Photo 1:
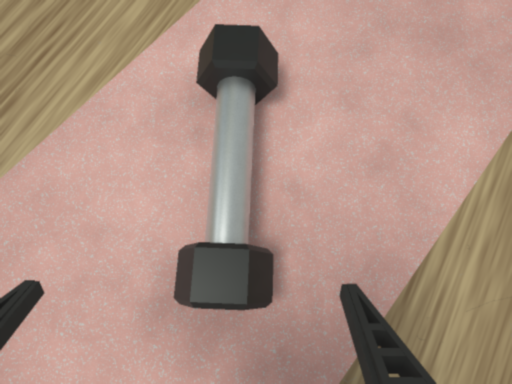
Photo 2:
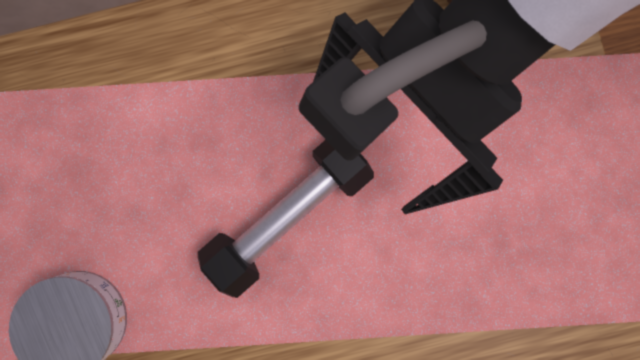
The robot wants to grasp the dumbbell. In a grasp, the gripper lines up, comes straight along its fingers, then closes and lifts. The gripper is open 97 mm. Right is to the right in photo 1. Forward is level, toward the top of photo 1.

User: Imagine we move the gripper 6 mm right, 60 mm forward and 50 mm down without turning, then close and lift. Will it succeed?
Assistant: No
